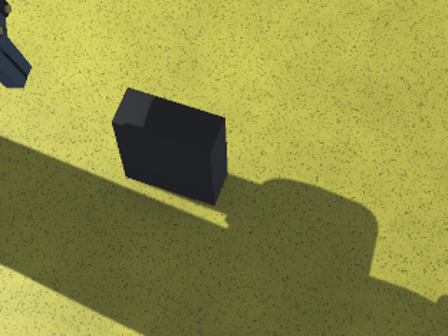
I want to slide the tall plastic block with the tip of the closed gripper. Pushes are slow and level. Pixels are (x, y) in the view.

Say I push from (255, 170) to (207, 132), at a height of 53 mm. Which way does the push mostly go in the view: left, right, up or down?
left

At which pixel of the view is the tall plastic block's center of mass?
(172, 148)

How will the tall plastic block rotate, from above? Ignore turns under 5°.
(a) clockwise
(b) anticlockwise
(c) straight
b
